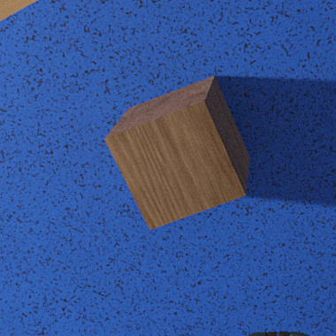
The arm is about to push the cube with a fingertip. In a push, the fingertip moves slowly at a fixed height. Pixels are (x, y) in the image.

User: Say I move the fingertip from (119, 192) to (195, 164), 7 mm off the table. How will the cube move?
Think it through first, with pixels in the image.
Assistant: In the image, it goes mostly right.
The center of mass is at (183, 149). Projected to the push's height, it's at (188, 137).
The push's line passes below the center of mass.
Pushing right, below the center of mass, turns it counterclockwise.
Answer: It slides, and turns counterclockwise by about 45° (seen from above).
